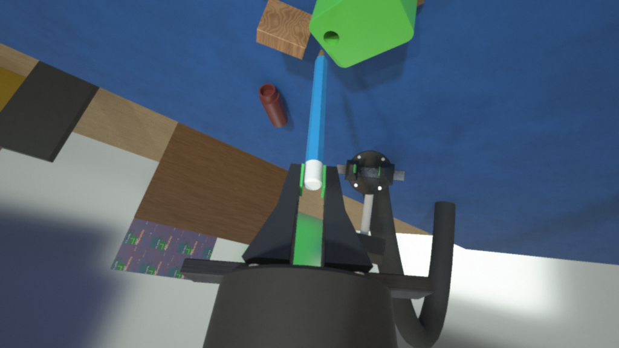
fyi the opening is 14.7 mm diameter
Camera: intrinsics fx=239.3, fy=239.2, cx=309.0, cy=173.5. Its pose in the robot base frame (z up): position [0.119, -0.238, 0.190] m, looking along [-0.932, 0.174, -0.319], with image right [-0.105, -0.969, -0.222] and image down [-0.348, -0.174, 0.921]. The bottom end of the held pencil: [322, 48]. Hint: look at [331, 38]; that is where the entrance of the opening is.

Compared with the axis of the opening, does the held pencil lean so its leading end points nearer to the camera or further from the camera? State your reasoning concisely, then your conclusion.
Leading end at [322, 48]
50 mm back along its center line: [319, 80]
If it were straight, that would be at [309, 94]
The difference has a component of 13.1 px nearer to the camera
At about 0.83 px/mm, that's 13.1 / 0.83 = 15.8 mm
Its rear end leans asin(15.8 / 50) = 18° that way, so its leading end points further from the camera
So: further

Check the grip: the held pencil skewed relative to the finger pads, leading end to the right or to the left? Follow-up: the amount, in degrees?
0°

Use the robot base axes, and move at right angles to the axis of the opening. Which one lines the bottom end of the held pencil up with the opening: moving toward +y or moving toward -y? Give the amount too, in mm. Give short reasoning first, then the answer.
Move to the right ≈ 5.6 mm, along [-0.26, -0.97, 0.00]
Move further from the camera ≈ -2.2 mm, along [-0.97, 0.26, 0.00]
y: 5.6 × -0.97 + -2.2 × 0.26 = -6.0 mm
So: -y, 6.0 mm

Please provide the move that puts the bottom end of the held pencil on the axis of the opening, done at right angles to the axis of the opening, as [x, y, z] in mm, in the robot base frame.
[0.7, -6.0, 0.0]

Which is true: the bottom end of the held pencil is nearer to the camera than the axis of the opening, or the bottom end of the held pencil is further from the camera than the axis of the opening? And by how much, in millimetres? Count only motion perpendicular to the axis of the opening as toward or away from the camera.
further, 2.2 mm

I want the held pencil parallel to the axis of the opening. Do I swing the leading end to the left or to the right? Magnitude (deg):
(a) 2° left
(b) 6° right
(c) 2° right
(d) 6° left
b

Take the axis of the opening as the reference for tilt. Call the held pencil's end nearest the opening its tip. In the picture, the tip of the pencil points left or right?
left

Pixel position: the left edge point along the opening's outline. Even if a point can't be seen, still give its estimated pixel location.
[323, 35]

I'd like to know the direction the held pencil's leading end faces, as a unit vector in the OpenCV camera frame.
[0.07, -0.80, 0.59]

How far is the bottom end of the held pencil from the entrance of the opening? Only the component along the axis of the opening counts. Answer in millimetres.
12.0 mm

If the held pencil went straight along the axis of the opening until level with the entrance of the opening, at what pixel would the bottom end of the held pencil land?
[324, 38]

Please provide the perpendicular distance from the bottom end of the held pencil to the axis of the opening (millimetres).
6.0 mm
